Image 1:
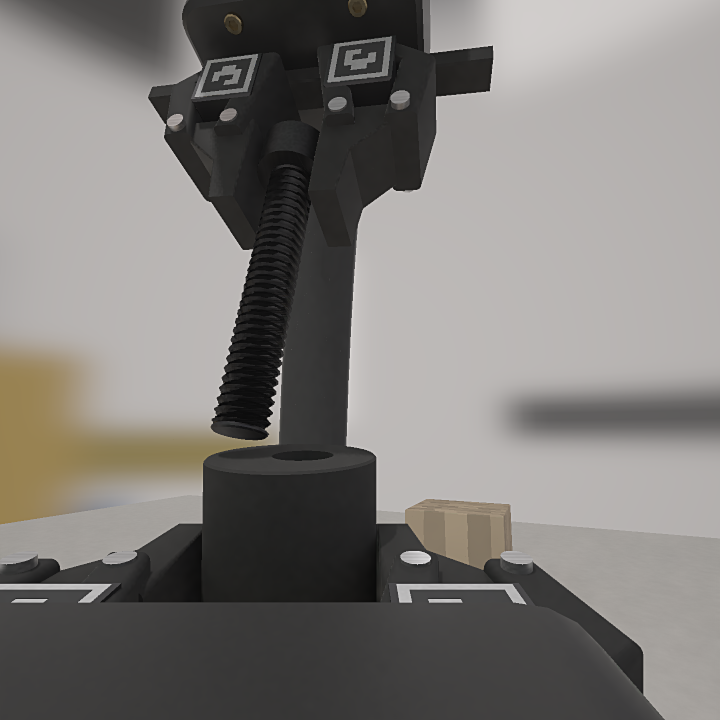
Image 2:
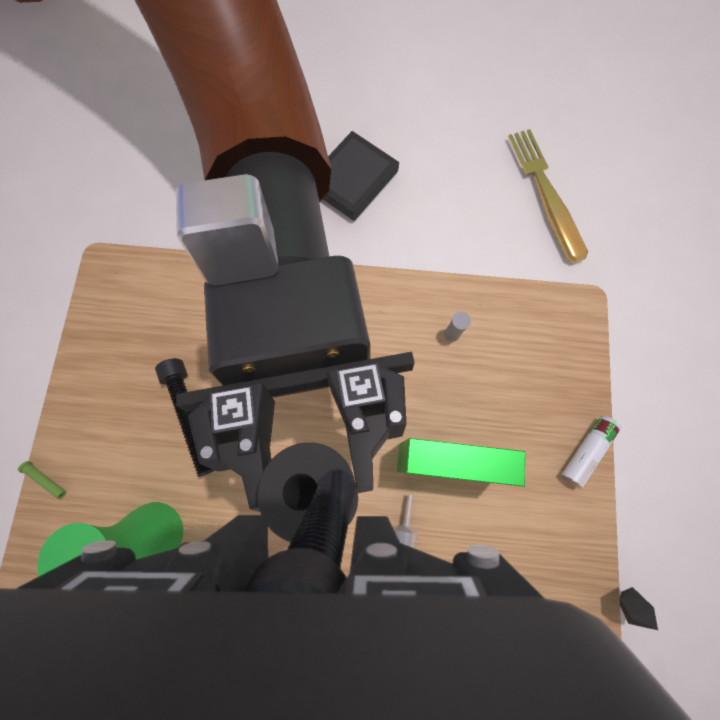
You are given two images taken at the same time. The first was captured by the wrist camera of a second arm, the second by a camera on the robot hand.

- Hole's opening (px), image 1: [302, 455]
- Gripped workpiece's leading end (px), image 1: [239, 433]
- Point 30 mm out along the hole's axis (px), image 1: [303, 307]
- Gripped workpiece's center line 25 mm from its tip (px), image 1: [261, 325]
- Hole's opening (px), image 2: [300, 491]
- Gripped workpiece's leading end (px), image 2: [337, 485]
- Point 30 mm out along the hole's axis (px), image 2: [284, 484]
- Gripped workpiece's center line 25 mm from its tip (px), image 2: [329, 512]
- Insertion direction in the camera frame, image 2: [0.01, 0.34, 0.94]
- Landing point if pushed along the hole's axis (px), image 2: [338, 486]
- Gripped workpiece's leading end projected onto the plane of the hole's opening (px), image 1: [239, 454]

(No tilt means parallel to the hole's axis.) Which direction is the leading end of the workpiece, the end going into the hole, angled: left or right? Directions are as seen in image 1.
left

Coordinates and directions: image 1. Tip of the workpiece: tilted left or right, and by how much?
Left by 9.5°

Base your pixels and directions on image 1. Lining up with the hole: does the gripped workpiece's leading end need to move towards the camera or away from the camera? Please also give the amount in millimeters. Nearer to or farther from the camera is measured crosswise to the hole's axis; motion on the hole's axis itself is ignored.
3.5 mm towards

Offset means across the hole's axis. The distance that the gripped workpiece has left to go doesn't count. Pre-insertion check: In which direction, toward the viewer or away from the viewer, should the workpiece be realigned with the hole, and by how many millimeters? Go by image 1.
Toward the viewer, 3.5 mm

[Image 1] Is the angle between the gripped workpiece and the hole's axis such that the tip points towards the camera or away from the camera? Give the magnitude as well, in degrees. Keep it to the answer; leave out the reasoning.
18.5° towards

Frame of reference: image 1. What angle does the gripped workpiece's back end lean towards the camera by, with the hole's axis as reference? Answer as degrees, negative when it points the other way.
-18.5
